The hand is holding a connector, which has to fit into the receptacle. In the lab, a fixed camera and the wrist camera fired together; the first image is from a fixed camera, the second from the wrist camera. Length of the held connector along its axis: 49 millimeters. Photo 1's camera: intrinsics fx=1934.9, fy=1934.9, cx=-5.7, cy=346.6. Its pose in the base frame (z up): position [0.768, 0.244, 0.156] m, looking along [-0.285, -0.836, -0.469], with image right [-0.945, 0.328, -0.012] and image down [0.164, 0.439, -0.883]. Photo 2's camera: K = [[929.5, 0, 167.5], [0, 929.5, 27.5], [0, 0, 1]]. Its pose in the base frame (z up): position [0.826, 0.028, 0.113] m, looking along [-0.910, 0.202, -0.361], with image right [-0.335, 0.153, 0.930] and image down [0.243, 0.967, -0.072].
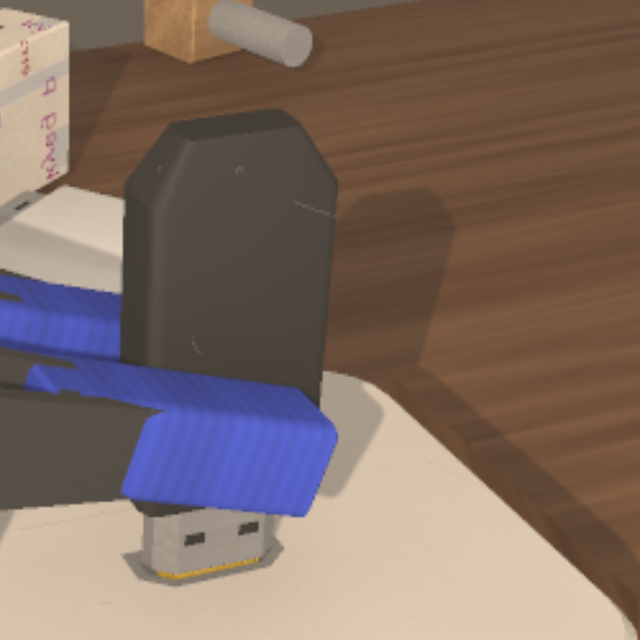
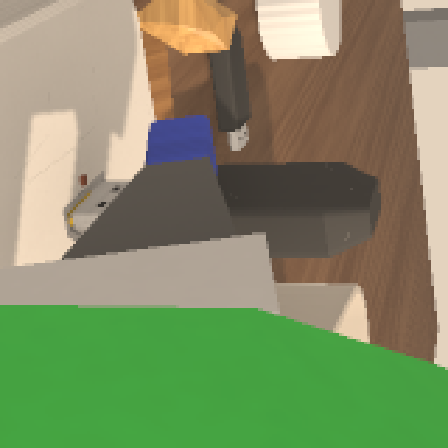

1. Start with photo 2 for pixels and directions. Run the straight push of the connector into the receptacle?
Yes. It's lined up and straight, so guide it straight in.

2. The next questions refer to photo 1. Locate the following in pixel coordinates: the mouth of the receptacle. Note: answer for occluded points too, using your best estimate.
[208, 558]

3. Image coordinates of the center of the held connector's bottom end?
[210, 556]

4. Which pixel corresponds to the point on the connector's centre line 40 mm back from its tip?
[229, 212]

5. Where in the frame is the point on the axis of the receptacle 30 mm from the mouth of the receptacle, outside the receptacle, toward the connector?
[220, 306]

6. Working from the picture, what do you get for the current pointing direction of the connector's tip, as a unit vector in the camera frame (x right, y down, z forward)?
[0.01, 0.88, 0.47]

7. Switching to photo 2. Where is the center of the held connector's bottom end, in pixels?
[89, 208]

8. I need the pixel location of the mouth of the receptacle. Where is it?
[87, 209]

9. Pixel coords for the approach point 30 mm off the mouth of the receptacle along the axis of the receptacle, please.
[254, 208]

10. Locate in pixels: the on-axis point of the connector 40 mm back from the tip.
[317, 207]

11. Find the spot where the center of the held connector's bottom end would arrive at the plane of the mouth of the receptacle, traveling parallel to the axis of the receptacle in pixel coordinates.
[88, 208]

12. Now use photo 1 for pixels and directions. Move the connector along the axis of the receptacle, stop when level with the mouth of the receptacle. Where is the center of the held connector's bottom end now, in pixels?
[210, 557]
